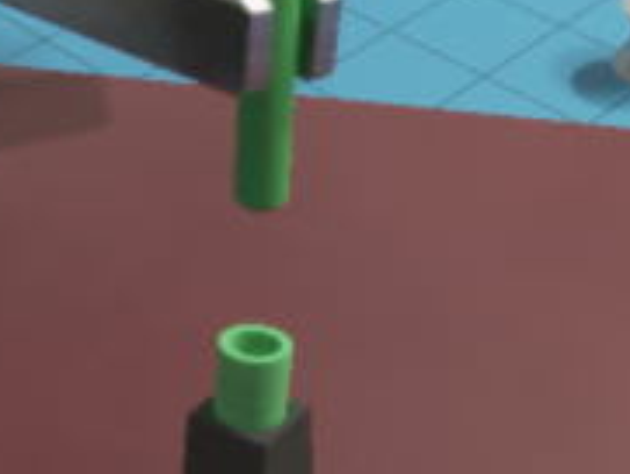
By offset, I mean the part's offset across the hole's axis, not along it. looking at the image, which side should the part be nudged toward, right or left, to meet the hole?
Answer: right
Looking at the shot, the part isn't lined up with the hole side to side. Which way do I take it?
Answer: Right
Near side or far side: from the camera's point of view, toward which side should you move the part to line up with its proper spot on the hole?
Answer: Far side
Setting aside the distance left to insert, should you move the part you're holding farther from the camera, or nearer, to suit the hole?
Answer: Farther
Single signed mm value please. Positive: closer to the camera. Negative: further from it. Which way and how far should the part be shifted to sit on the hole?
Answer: -2.6
